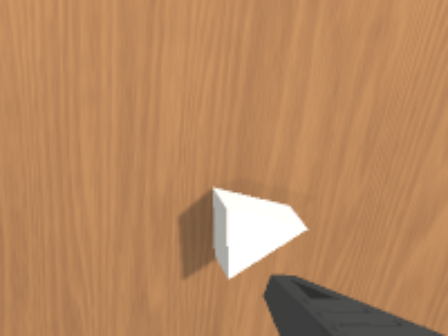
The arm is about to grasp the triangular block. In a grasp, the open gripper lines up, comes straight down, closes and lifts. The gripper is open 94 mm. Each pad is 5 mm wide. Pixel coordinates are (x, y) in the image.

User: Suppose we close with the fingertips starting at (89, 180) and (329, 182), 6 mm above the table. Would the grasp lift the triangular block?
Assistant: No.
